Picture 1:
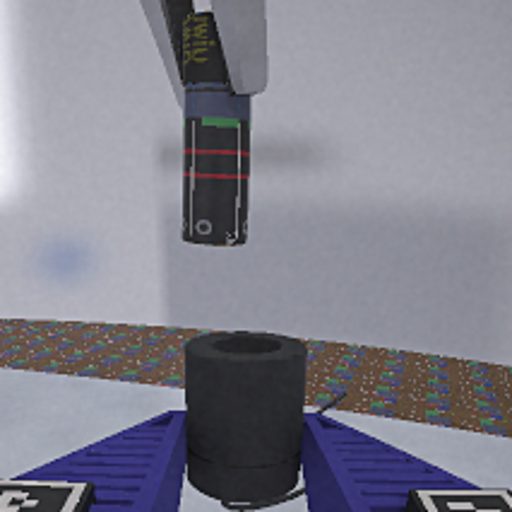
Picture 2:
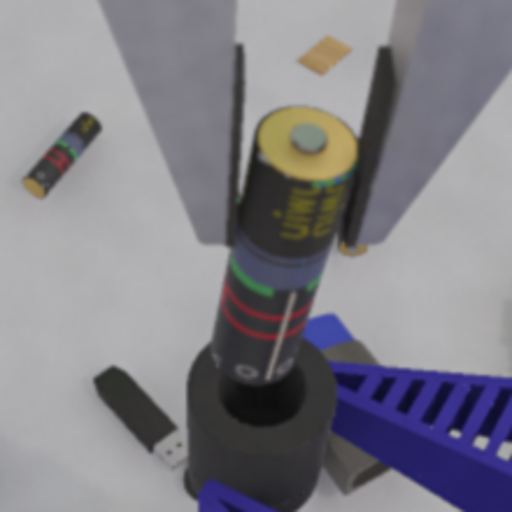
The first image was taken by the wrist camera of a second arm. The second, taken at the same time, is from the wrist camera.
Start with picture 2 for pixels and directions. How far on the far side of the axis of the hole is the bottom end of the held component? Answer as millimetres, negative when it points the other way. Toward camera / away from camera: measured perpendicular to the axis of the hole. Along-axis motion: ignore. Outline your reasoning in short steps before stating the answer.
Picture 2: bottom at (252,349), hole at (261,387)
Picture 1: bottom at (214,241), hole at (245,344)
Let g be the gap along the axis, d the offset away from picture 2's camera, and s the offset to the right in picture 2
s ≈ -2.2 mm
In picture 2 it looks 6.2 mm out along the axis: 0.5 g + 0.87 d + 0.01 s = 6.2
In picture 1 it looks 22.6 mm out along the axis: 0.97 g + 0.11 d - 0.21 s = 22.6
Solving: g = 23.5 mm, d = -6.4 mm
=> -6.4
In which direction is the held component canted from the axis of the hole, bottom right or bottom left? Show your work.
Bottom at (252,349)
50 mm back along its center line: (308,142)
If it were straight, that would be at (268,144)
The difference has a component of 39.0 px right
At about 7.76 px/mm, that's 39.0 / 7.76 = 5.0 mm
Its back end leans asin(5.0 / 50) = 6° that way, so its bottom points left
=> Left
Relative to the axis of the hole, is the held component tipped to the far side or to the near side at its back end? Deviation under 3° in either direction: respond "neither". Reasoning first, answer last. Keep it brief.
Bottom at (252,349)
50 mm back along its center line: (308,142)
If it were straight, that would be at (268,144)
The difference has a component of 6.6 px to the far side
At about 5.66 px/mm, that's 6.6 / 5.66 = 1.2 mm
Its back end leans asin(1.2 / 50) = 1° that way, so its bottom points to the near side
=> neither
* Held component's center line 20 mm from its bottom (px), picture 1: (216,151)
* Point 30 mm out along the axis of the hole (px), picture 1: (244,212)
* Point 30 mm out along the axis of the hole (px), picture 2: (271,296)
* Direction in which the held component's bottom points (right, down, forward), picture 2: [-0.09, 0.54, 0.84]
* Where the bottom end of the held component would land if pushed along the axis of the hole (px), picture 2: (247,416)
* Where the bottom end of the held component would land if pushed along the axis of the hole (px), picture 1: (216,344)
